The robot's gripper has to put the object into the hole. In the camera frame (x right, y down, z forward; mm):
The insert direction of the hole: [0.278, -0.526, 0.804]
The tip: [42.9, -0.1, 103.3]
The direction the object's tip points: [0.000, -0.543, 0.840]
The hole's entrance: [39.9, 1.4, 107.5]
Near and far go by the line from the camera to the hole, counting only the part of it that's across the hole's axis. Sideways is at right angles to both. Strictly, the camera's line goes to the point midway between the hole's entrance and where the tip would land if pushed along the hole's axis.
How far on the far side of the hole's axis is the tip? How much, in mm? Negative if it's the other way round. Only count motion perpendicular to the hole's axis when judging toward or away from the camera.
-2.6
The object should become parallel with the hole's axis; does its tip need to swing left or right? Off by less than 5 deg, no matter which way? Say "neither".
Right
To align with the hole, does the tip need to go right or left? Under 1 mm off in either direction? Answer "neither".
Left
